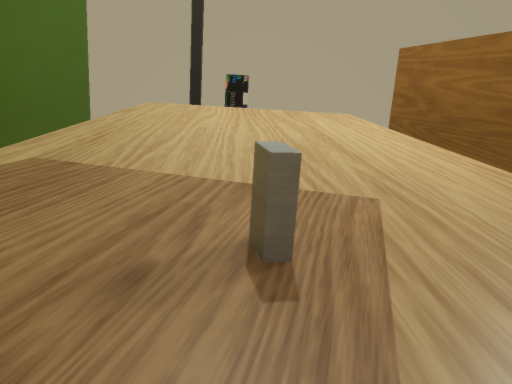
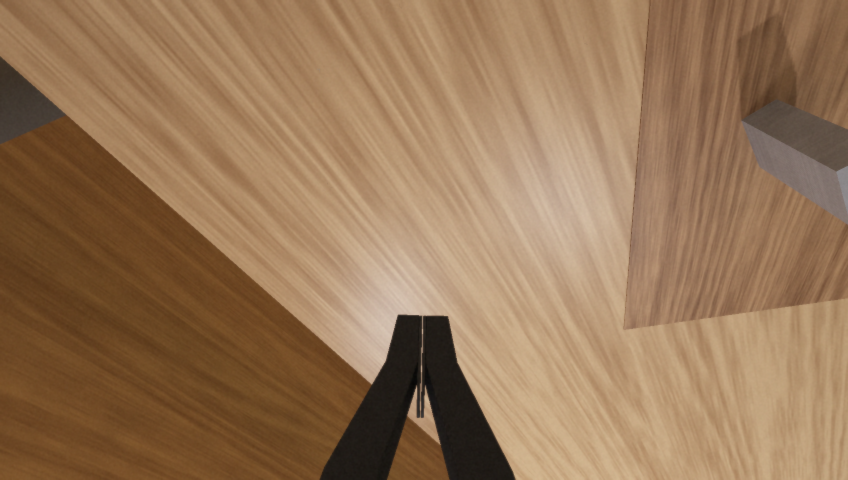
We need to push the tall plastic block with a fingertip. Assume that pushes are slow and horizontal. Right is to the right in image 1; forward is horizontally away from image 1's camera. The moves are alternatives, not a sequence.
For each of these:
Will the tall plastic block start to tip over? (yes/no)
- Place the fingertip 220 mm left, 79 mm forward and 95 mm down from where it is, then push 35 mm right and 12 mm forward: yes
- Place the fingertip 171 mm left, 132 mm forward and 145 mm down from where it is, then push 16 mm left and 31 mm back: no
